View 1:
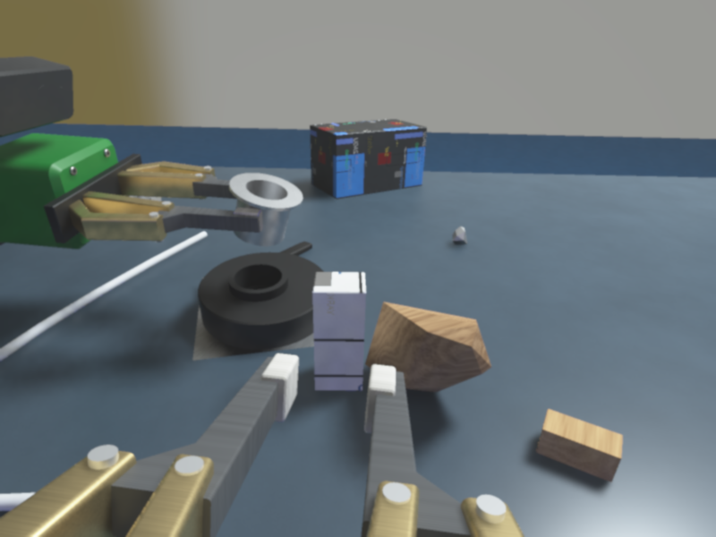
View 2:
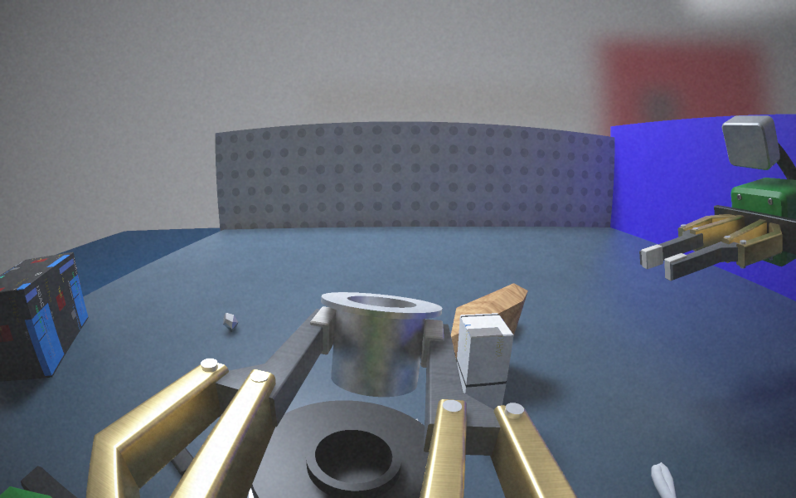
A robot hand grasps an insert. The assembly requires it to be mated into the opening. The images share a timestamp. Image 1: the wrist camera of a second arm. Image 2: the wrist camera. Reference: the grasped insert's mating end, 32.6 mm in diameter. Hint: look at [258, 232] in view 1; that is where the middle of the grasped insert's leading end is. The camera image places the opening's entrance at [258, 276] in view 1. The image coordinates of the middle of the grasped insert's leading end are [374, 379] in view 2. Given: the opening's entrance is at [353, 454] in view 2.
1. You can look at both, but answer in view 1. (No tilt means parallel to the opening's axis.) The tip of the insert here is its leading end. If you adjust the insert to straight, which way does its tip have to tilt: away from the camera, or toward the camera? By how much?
Toward the camera, 5 degrees

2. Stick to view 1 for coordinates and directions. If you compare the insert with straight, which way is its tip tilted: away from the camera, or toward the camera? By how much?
Away from the camera, 5 degrees

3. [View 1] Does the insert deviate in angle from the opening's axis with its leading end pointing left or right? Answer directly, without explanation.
left

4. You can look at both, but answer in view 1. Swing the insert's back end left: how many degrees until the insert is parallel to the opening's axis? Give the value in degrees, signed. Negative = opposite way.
13

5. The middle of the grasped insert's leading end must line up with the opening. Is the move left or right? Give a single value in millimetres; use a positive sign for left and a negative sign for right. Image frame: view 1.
2.6

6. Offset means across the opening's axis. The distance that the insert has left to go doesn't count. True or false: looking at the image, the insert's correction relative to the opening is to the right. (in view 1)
False

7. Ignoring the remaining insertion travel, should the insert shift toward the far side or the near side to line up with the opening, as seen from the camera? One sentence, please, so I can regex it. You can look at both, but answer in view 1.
It should shift toward the far side.

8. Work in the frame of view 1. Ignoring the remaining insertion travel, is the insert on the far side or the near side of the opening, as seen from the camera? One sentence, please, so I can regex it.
It is on the near side.
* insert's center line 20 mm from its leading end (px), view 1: [264, 204]
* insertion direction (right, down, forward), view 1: [-0.04, 0.85, 0.53]
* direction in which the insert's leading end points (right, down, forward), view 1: [-0.28, 0.80, 0.53]
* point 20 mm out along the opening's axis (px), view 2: [354, 421]
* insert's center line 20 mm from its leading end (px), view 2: [379, 329]
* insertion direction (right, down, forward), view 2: [-0.08, 0.97, 0.21]
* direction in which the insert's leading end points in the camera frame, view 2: [-0.10, 0.99, -0.03]
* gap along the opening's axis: 38.3 mm
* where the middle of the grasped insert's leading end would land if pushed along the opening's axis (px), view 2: [369, 449]
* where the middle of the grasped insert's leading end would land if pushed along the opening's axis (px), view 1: [262, 281]

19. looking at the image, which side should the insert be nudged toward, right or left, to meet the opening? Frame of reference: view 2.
left

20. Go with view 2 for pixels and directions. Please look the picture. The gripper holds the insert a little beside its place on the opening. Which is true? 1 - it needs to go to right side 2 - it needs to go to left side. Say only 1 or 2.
2

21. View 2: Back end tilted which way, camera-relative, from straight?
Away from the camera.

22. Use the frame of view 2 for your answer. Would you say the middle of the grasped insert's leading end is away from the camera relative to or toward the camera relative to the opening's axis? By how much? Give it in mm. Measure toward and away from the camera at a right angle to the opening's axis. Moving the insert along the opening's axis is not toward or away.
away, 3.9 mm

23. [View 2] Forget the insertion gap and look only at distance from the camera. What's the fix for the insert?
Move it toward the camera.
